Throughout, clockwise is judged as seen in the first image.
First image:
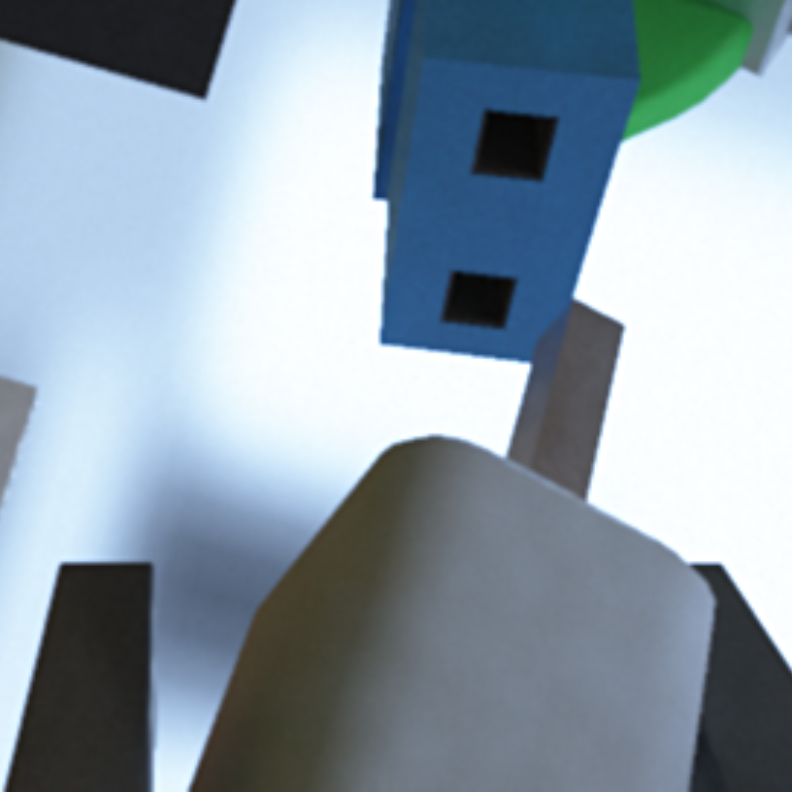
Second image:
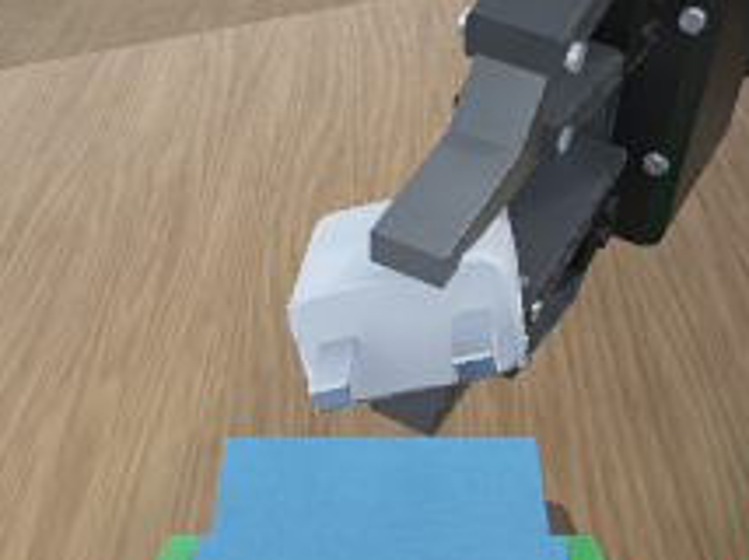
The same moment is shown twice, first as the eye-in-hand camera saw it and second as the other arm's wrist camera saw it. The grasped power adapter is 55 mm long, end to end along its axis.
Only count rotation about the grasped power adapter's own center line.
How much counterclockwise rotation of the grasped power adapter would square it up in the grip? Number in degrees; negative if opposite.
17
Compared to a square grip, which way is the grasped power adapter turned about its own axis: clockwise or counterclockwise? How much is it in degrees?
Clockwise, 17 deg
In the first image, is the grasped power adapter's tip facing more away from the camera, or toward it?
Away
